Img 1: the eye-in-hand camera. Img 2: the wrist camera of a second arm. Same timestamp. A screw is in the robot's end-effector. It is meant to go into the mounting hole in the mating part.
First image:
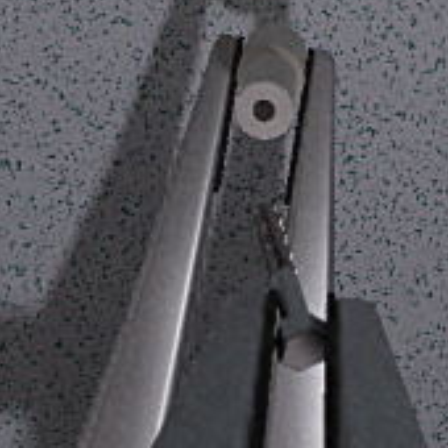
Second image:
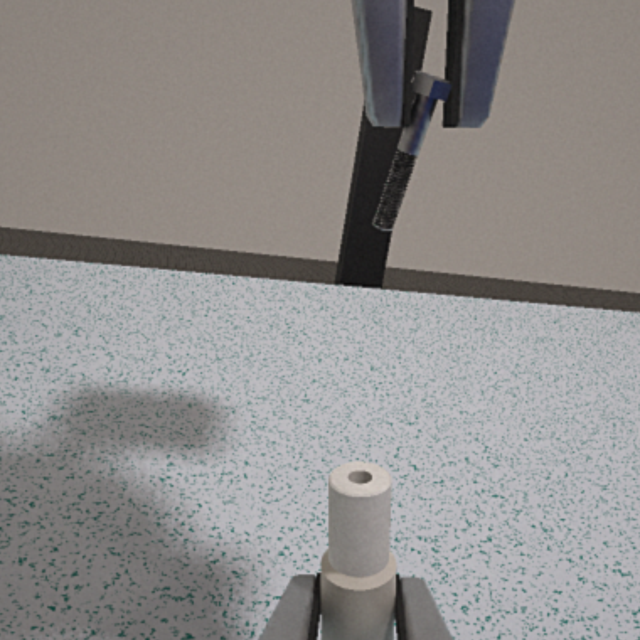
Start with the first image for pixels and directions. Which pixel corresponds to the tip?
x=264, y=213
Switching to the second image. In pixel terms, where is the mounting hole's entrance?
x=360, y=477
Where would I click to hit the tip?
x=382, y=226
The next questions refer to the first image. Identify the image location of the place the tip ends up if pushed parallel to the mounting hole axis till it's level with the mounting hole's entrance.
x=281, y=98
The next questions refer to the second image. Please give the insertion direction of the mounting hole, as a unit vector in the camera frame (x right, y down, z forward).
[-0.01, 0.97, 0.24]
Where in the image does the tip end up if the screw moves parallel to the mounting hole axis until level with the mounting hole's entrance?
x=376, y=468
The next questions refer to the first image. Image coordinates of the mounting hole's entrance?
x=264, y=110
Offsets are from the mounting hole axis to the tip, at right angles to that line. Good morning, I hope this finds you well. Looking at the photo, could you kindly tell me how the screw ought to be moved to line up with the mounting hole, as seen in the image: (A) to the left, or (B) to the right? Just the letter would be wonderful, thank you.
A
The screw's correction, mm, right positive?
-3 mm
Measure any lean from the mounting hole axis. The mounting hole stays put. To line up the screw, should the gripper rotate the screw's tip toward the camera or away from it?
Rotate the tip 8.9° away from the camera.
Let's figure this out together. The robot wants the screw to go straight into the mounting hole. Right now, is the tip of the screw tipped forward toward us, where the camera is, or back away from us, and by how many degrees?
Forward toward us, 8.9 degrees.
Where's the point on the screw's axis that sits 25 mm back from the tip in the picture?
x=301, y=339
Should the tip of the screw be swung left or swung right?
It should be swung right.
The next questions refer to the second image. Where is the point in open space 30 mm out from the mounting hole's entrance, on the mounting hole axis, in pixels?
x=362, y=330
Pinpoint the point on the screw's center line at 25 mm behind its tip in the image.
x=429, y=88
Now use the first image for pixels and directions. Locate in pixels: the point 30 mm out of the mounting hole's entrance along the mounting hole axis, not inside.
x=251, y=176
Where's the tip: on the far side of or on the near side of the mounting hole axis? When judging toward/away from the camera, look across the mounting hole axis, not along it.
Near side
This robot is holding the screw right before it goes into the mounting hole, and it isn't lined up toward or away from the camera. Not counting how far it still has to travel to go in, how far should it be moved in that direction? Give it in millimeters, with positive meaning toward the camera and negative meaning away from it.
-3 mm
